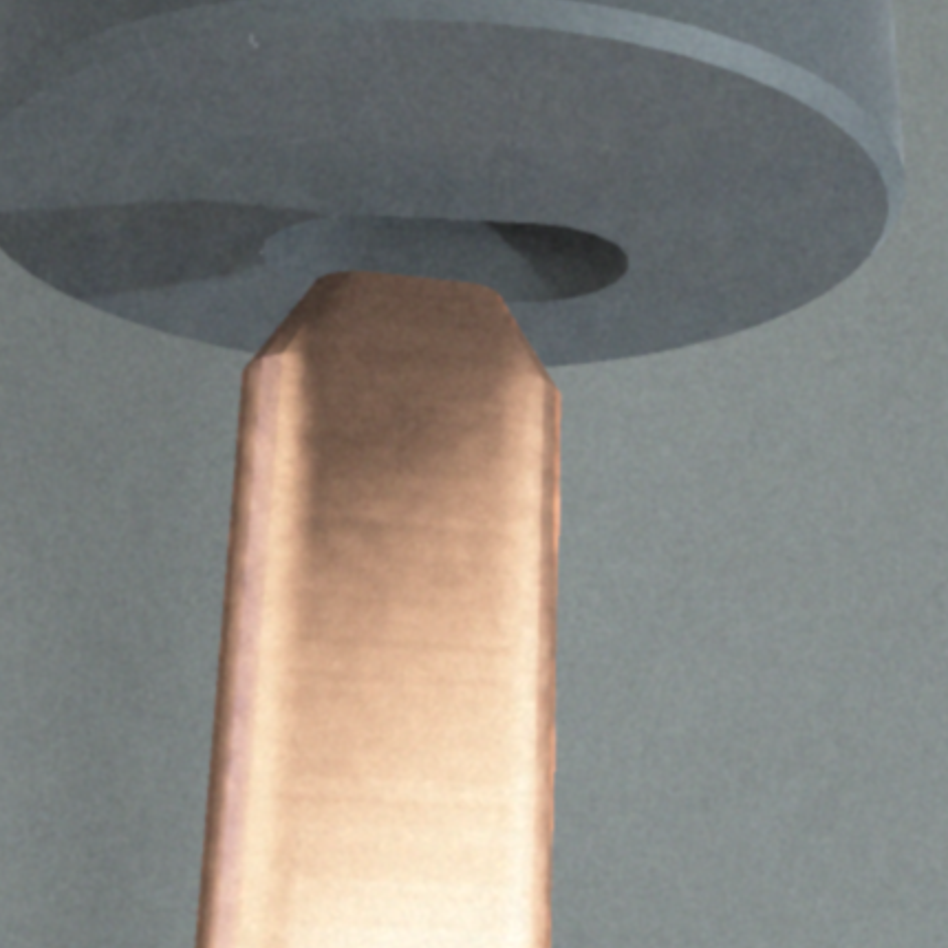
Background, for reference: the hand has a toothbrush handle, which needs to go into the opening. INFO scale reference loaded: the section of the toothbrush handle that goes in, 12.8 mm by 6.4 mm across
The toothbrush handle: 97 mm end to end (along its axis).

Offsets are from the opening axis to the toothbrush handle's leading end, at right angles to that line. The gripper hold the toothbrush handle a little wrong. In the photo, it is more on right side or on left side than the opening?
Left side
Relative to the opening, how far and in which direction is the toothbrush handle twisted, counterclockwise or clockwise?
It's twisted 8° clockwise.
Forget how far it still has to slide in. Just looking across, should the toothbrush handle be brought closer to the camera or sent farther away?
farther away
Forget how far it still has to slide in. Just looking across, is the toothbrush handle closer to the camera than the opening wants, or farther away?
closer
